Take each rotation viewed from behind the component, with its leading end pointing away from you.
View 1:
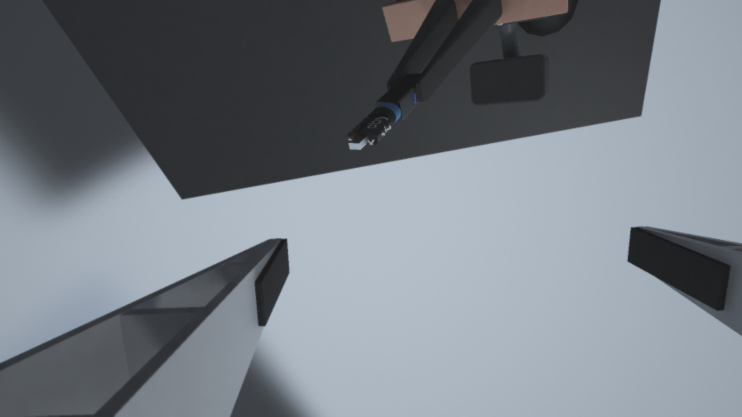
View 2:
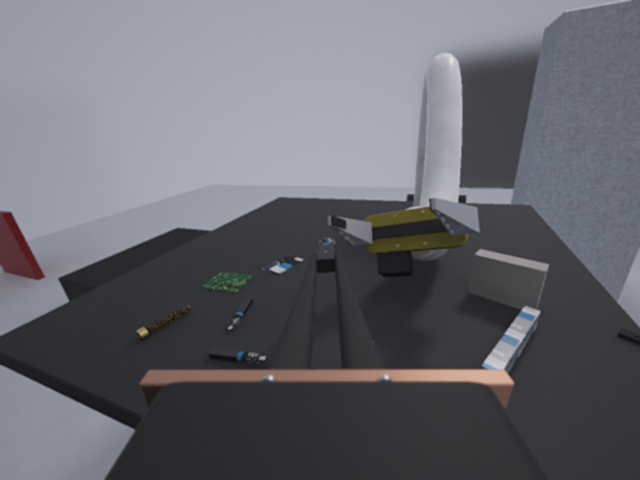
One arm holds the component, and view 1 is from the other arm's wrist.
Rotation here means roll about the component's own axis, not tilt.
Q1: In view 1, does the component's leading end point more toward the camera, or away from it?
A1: Toward

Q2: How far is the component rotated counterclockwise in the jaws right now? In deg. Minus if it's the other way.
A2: +4

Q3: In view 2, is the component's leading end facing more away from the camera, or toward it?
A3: Away
